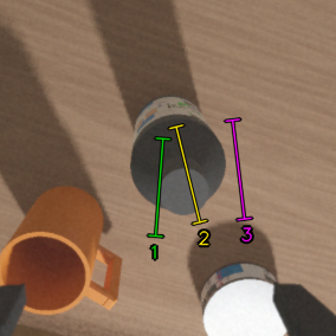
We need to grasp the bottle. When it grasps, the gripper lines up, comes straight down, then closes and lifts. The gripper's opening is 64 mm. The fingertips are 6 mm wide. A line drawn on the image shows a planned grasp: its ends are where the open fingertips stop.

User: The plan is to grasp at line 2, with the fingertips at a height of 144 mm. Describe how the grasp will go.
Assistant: It's held firmly, and lifts cleanly.
